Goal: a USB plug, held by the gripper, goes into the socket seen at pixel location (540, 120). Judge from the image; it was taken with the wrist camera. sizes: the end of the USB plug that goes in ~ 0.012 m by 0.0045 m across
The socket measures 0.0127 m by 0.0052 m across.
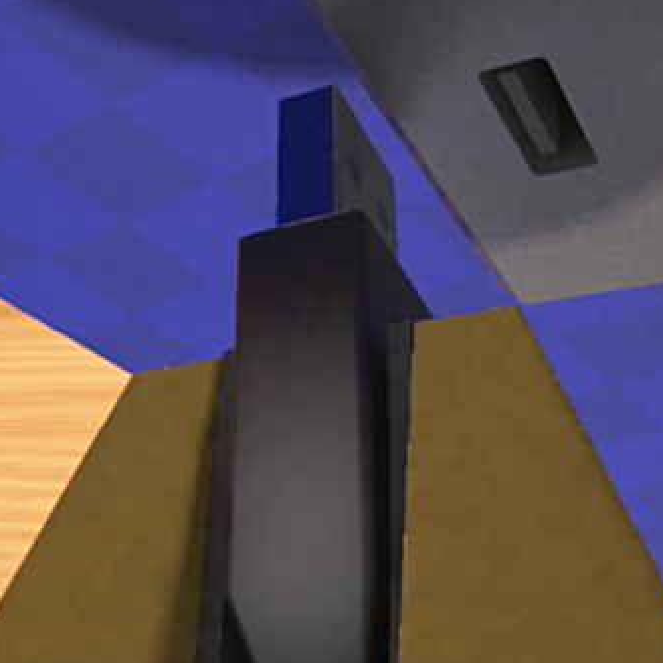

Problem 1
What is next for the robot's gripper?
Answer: Swing the USB plug's back end 8° left, pivoting on its tip. Twist it 5° counterclockwise, as seen from its back end. Shift the USB plug 14.6 mm right. Then push it straight in.

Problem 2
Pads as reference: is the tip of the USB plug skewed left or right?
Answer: Left

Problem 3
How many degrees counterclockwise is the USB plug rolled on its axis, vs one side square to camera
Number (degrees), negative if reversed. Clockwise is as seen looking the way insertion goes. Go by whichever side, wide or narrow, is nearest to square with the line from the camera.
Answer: 21
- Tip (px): [338, 139]
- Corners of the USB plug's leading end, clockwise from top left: [276, 97], [336, 80], [394, 178], [340, 192]
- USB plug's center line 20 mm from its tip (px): [344, 382]
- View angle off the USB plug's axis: 50°
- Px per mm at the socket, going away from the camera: 9.0
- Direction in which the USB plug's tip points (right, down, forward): [-0.02, -0.81, 0.59]
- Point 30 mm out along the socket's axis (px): [532, 508]
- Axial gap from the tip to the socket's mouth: 3.0 mm
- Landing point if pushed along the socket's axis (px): [342, 109]
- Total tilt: 8°
